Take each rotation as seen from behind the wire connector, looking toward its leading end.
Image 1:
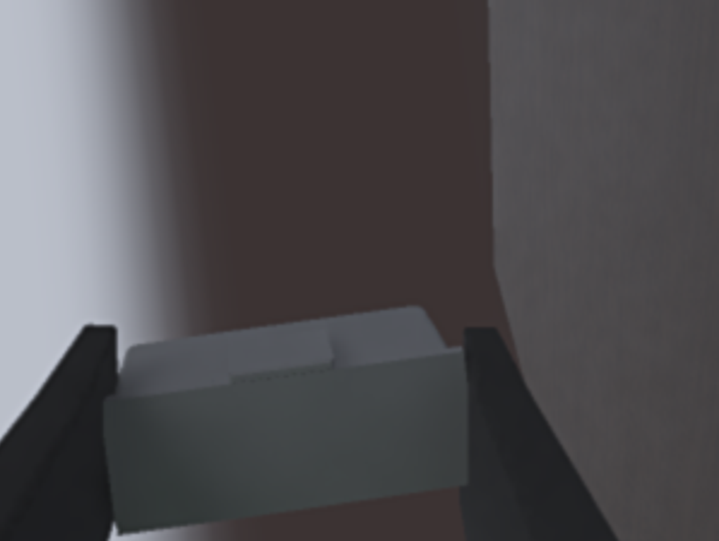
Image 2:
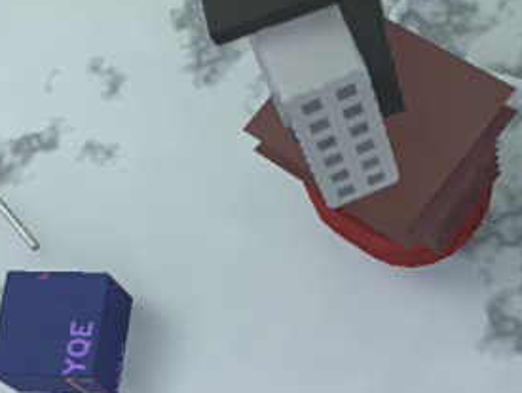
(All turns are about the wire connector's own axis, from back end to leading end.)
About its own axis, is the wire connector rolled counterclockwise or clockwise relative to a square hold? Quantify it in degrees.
counterclockwise, 7 degrees
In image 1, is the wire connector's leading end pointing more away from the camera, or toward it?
away
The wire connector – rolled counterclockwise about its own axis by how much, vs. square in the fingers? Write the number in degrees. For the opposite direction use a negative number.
7
